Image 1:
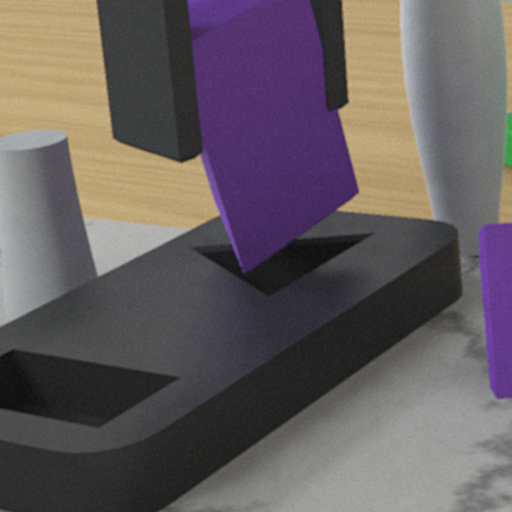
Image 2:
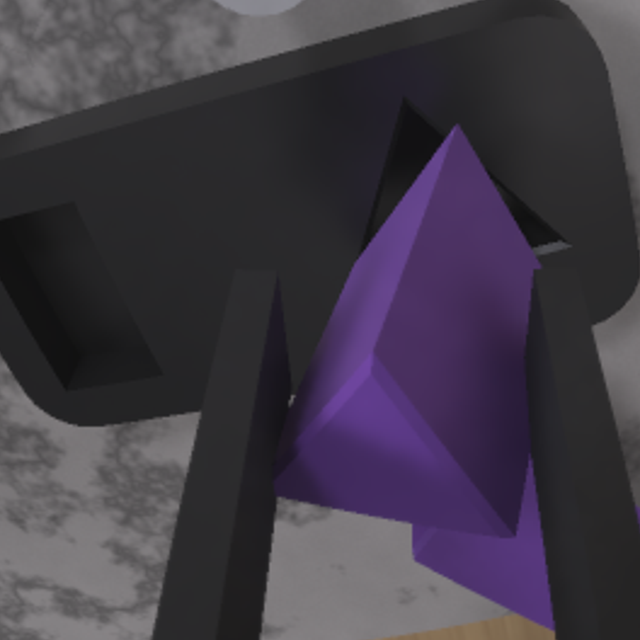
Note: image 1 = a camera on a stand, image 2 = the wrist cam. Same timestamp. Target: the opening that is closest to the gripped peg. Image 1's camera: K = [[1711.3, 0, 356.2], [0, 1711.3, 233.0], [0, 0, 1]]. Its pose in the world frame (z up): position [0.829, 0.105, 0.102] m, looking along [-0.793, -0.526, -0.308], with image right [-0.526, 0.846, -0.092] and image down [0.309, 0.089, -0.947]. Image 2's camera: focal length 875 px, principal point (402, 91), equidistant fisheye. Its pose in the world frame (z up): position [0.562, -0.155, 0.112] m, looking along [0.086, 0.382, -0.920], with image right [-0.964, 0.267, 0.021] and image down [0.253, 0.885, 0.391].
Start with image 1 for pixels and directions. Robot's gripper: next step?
Tilt the gripped peg's tail end 9 degrees to the right and 12 degrees away from the viewer, pivoting on its tip. Turn it 15 degrees anticlockwise, as seen from its tail end. Shift the gripped peg 3.0 mm toward the viewer. Then push it straight in.
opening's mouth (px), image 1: (278, 257)
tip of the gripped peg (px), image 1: (273, 225)
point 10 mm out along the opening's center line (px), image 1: (272, 209)
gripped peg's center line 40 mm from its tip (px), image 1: (220, 44)
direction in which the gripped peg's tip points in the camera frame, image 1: [0.22, 0.84, 0.50]
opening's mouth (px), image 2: (441, 220)
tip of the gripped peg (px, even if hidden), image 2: (455, 226)
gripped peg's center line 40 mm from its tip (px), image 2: (392, 425)
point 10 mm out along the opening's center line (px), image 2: (445, 255)
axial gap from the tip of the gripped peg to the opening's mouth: 5.7 mm
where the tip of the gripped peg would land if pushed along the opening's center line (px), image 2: (453, 206)
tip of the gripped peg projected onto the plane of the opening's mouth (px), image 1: (277, 253)
